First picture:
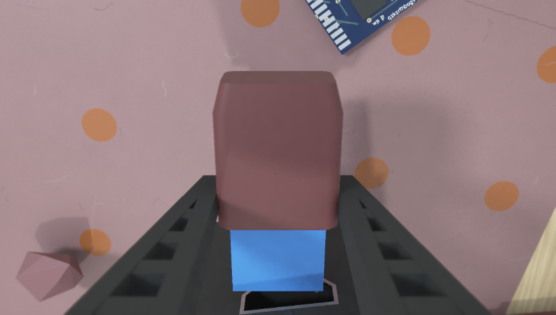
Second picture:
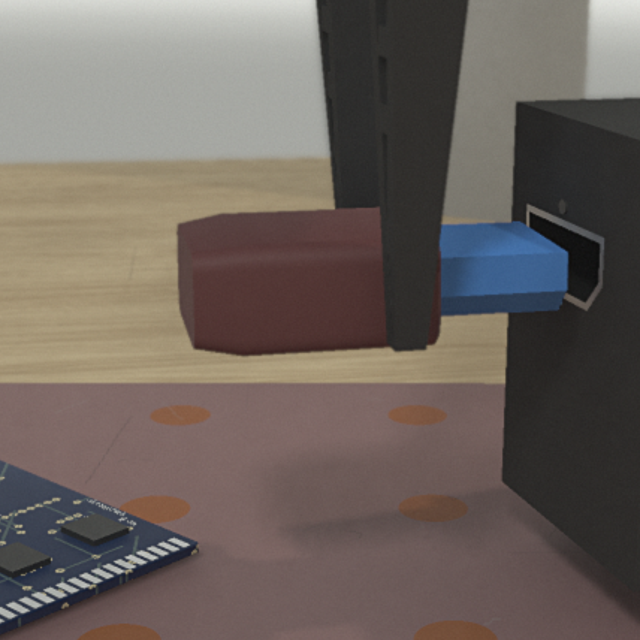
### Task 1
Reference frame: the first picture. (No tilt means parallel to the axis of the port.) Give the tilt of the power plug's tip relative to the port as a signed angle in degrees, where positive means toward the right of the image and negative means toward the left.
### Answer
-8.6°
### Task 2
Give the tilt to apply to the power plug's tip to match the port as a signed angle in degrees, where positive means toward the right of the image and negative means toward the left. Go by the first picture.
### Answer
+8.6°
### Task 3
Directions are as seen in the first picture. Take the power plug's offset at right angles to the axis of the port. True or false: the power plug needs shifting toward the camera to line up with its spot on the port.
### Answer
True
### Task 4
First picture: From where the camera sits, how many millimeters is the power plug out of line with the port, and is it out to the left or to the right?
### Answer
2 mm, to the left
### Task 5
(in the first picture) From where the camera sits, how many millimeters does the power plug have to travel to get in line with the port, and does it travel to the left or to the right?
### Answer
2 mm, to the right
